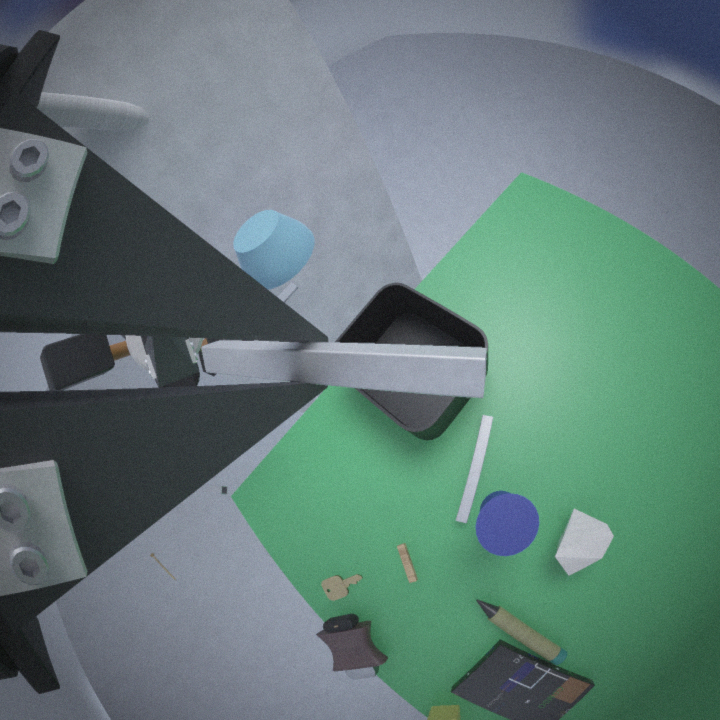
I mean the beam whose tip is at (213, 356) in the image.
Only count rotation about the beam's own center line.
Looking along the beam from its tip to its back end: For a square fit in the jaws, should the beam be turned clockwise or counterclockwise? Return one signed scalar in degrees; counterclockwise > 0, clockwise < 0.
+16.5
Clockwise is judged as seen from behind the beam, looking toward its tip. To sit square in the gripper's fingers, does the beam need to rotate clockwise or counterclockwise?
clockwise
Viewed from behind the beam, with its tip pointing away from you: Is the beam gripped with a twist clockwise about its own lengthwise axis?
no
